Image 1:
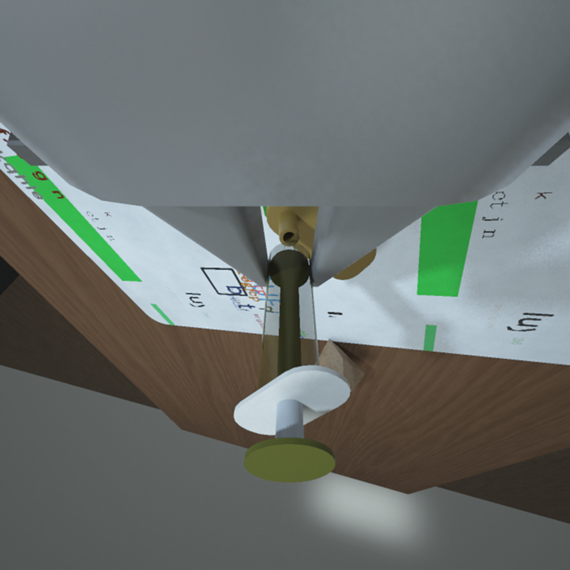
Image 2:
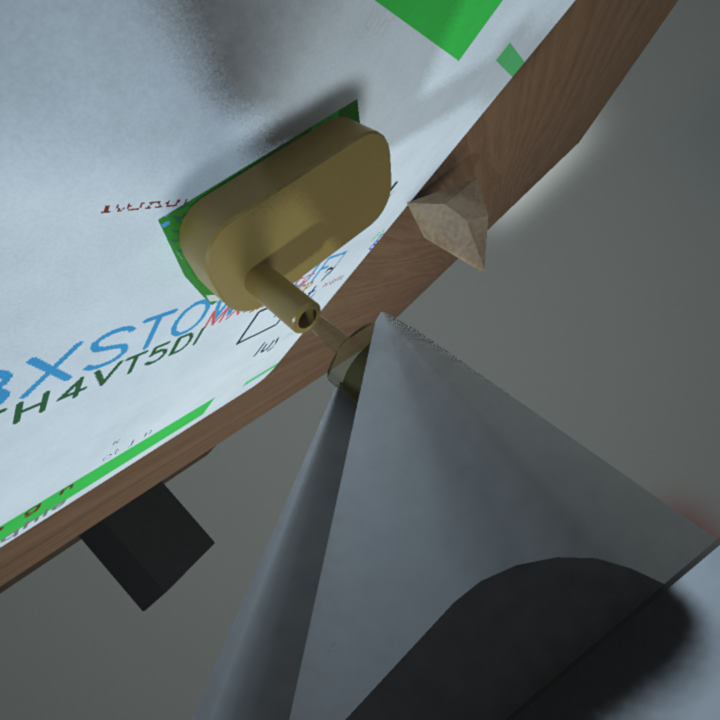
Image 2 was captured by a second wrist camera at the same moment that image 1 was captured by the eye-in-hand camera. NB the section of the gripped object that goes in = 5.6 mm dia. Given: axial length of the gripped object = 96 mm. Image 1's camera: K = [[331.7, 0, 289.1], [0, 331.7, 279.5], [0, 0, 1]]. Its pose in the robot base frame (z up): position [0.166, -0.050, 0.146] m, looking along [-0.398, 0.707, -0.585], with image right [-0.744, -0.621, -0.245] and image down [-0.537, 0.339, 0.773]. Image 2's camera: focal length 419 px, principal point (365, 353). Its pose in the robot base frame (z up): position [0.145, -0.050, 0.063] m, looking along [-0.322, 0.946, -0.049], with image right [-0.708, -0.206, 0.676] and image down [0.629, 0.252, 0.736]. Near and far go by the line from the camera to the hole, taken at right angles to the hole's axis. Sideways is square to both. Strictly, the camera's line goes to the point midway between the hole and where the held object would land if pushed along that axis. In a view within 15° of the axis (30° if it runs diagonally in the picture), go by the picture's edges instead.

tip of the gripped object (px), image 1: (289, 243)
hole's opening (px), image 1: (289, 237)
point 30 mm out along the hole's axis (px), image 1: (292, 272)
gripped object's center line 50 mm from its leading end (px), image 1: (289, 322)
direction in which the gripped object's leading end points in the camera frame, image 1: [0.00, -0.64, 0.77]
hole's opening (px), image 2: (307, 318)
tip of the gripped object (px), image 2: (317, 323)
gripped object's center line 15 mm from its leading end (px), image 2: (359, 358)
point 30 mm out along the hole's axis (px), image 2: (392, 388)
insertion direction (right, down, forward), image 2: [-0.70, -0.56, 0.44]
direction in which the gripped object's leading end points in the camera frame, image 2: [-0.73, -0.59, 0.35]
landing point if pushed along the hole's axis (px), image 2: (311, 318)
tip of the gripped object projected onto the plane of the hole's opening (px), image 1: (289, 240)
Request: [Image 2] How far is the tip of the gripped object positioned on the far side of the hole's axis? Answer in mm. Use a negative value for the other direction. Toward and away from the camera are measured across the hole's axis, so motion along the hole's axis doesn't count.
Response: +1.4
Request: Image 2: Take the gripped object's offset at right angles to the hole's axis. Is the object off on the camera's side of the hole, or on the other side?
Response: the other side
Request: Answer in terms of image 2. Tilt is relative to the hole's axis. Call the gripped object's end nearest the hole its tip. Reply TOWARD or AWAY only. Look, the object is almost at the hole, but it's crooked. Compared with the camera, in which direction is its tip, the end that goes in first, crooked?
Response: TOWARD
